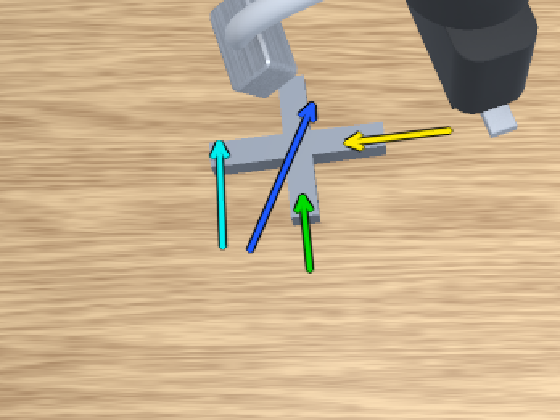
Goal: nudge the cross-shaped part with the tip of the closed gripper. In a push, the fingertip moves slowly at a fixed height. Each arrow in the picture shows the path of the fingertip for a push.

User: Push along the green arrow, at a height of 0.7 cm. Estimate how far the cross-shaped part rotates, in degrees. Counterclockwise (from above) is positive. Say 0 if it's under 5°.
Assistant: 0

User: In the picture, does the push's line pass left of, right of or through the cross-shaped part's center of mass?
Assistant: Through it

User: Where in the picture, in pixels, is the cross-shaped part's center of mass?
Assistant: (298, 148)

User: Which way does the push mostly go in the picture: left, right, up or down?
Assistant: up

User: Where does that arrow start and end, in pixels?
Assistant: From (309, 269) to (302, 197)
